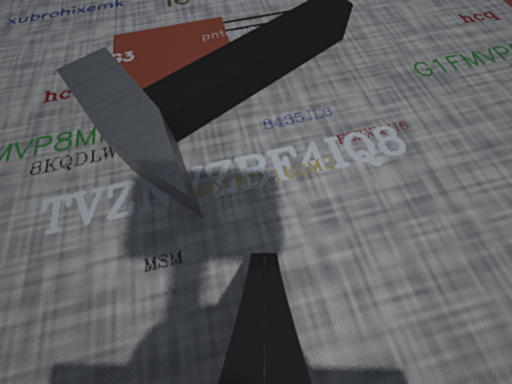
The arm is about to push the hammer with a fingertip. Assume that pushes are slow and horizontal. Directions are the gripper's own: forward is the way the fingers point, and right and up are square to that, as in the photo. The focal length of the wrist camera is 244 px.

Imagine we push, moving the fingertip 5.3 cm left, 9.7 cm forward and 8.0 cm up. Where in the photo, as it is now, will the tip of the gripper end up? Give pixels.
[183, 69]

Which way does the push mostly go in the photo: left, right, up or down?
up

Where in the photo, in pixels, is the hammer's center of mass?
[142, 116]

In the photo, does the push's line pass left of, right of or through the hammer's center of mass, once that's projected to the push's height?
Right of it

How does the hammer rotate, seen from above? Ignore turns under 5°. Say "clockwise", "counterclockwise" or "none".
counterclockwise
